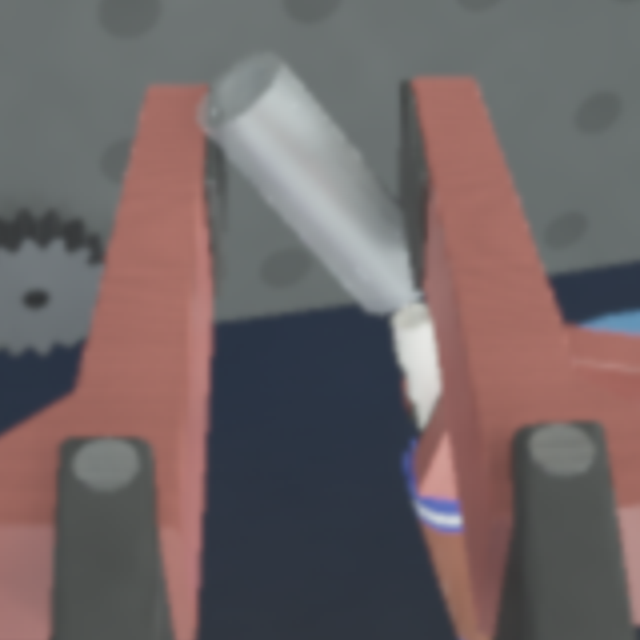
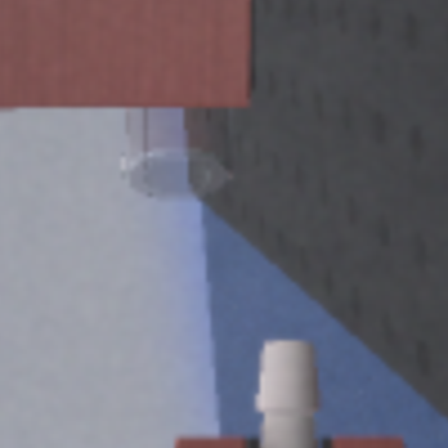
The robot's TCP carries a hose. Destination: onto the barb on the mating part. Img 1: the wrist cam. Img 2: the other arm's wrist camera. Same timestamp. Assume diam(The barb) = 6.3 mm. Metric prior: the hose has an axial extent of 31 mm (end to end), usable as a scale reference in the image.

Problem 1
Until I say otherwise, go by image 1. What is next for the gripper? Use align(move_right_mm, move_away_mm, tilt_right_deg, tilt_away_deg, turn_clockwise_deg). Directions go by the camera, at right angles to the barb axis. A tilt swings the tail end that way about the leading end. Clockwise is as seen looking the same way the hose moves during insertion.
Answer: align(0.1, 11.0, 19, 0, 0)
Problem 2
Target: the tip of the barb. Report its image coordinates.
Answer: (412,317)
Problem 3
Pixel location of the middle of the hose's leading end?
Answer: (400,277)
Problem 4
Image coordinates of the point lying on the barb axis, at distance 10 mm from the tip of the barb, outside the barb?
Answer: (395,259)
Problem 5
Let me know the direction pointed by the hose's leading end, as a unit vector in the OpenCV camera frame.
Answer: [0.58, 0.65, 0.49]
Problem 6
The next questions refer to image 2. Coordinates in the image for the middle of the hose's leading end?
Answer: (177,177)
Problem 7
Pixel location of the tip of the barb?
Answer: (289,342)
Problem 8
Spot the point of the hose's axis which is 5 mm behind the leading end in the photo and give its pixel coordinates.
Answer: (177,133)
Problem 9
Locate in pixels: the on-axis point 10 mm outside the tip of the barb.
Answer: (289,240)
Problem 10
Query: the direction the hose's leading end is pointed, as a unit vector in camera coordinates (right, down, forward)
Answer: [0.03, 0.97, -0.26]
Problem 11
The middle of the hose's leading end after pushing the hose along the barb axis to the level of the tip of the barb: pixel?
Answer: (177,342)
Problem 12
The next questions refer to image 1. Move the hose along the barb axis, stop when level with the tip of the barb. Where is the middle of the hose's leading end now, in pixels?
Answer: (428,375)
